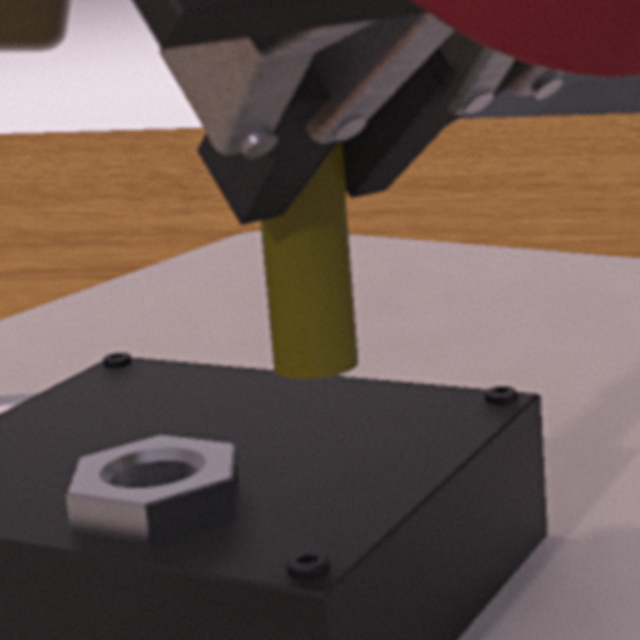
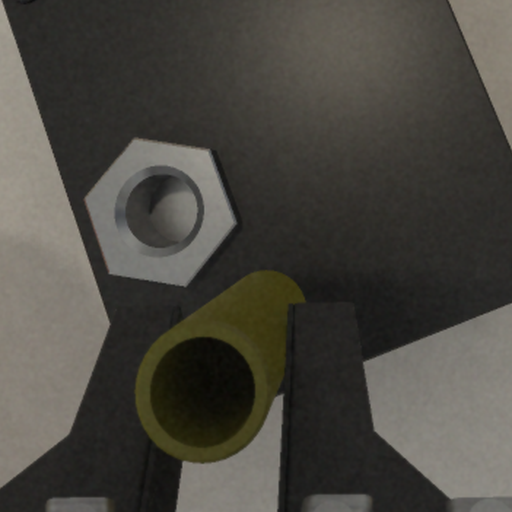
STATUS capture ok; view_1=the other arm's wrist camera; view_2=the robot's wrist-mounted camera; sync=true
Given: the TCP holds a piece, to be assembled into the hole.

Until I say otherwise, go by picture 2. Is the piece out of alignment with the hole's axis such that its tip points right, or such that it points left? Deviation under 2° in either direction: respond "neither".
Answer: neither

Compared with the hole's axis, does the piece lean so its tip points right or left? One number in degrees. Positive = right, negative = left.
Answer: -1
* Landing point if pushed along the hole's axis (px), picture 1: [323, 448]
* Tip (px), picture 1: [316, 365]
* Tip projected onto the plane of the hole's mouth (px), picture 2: [275, 300]
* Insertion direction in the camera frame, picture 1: [0.08, 0.96, 0.26]
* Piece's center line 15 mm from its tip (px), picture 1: [308, 271]

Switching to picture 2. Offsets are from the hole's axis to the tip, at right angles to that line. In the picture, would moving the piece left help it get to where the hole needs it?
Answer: Yes

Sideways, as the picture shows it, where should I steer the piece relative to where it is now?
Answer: Further left
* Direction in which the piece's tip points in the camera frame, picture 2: [0.03, 0.16, 0.99]
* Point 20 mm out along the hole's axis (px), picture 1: [137, 345]
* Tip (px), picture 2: [266, 311]
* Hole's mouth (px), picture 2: [159, 211]

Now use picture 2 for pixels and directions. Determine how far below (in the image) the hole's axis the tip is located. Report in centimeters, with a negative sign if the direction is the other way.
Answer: +1.58
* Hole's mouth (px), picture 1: [152, 467]
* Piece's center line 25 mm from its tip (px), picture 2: [246, 337]

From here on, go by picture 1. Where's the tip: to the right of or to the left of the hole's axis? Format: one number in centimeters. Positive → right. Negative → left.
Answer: +2.68

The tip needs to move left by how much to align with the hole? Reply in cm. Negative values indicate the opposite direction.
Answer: +2.68
